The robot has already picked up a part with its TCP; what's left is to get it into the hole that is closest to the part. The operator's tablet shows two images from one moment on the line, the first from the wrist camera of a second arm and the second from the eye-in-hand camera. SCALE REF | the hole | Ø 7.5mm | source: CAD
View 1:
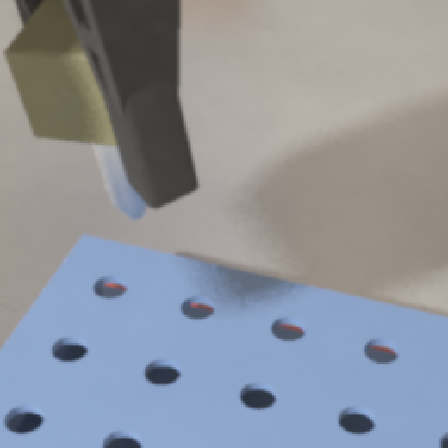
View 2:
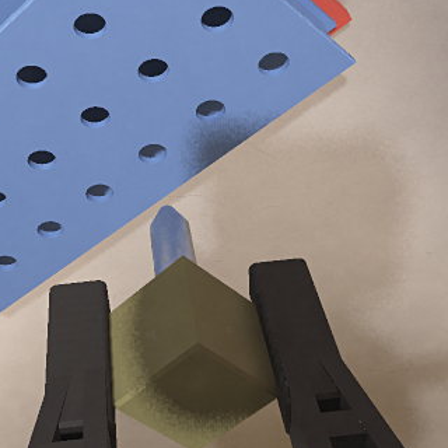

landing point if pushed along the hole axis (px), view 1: (153, 382)
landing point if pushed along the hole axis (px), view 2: (146, 62)
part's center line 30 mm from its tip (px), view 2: (190, 362)
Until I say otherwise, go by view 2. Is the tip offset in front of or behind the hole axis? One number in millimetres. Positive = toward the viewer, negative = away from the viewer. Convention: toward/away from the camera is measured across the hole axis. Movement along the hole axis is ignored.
3
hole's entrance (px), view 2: (153, 70)
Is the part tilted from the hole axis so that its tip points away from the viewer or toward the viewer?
away
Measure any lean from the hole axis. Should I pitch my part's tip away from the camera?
No.
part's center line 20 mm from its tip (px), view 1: (108, 115)
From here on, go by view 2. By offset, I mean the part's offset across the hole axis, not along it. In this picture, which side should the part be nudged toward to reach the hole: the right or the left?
It should be nudged toward the right.
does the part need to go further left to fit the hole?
no
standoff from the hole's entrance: 42 mm
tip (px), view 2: (166, 211)
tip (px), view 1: (136, 213)
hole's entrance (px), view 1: (162, 372)
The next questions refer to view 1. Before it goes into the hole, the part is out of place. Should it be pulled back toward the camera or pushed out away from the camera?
Pushed out
